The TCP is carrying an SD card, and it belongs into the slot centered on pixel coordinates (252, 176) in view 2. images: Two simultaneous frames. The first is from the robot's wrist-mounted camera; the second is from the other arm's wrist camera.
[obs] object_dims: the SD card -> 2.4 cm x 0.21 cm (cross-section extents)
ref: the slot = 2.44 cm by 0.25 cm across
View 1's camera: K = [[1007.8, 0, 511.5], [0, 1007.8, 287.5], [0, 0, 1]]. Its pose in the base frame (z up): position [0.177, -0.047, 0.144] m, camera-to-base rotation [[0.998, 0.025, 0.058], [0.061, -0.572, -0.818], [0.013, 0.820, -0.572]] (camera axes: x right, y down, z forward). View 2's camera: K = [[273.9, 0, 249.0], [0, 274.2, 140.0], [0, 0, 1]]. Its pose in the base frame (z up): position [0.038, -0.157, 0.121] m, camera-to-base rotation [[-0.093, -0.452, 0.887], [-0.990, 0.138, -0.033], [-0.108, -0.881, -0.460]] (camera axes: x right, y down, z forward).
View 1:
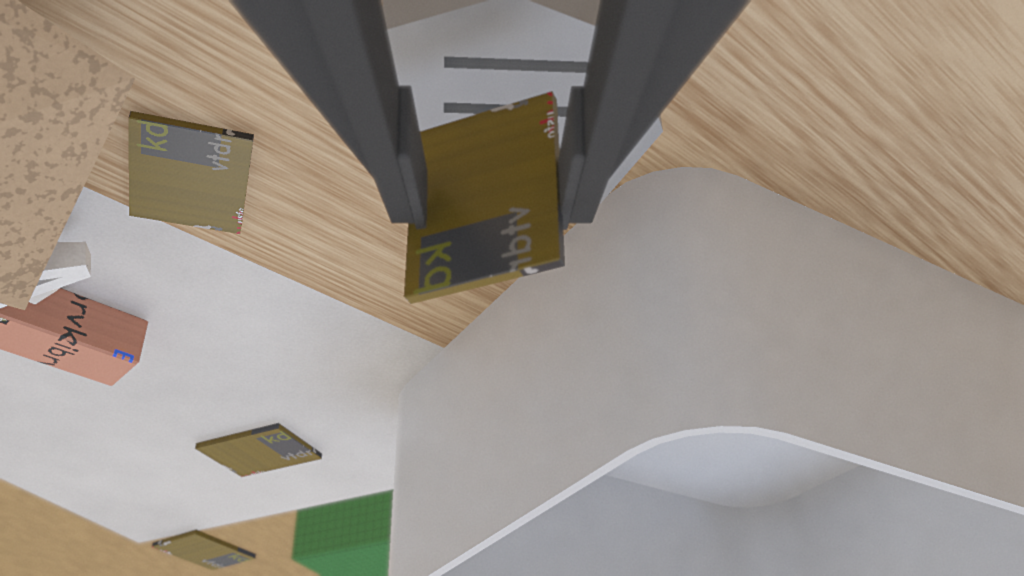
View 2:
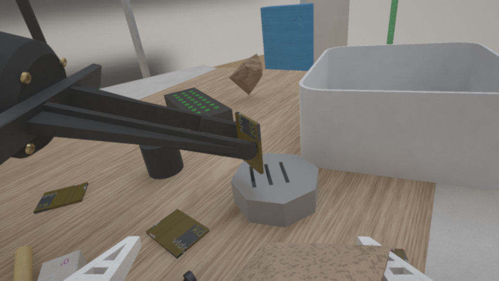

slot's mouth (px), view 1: (517, 64)
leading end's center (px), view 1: (483, 115)
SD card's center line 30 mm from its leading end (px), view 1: (482, 271)
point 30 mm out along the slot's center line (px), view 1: (521, 204)
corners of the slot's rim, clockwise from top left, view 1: (444, 56), (592, 61), (590, 73), (443, 67)
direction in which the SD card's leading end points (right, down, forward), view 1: [-0.01, -0.83, 0.56]
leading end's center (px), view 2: (251, 165)
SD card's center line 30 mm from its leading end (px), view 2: (246, 120)
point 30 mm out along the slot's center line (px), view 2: (247, 135)
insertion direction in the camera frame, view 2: [0.11, 0.88, 0.46]
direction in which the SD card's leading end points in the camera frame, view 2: [0.09, 0.88, 0.46]
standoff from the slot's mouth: 11.9 mm
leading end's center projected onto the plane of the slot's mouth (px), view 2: (253, 181)
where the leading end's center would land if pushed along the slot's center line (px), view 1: (484, 63)

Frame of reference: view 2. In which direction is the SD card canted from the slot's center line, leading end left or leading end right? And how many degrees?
left, 1°

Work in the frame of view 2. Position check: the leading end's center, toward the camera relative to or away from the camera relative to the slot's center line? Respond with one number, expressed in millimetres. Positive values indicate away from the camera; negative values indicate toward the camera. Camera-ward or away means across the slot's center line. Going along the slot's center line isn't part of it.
-5.6

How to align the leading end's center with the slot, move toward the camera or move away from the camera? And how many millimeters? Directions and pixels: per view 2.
away, 5.6 mm

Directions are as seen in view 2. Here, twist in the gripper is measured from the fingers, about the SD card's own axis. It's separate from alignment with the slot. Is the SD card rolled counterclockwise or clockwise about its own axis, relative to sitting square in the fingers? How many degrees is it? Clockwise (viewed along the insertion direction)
counterclockwise, 24°

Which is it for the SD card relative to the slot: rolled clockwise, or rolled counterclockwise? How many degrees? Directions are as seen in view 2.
counterclockwise, 26°

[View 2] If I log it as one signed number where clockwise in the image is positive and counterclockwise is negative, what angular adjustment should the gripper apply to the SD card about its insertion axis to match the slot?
26°

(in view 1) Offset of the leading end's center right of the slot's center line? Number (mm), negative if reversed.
-5.6

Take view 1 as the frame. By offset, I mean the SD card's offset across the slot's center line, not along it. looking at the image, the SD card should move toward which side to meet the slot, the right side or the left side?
the right side
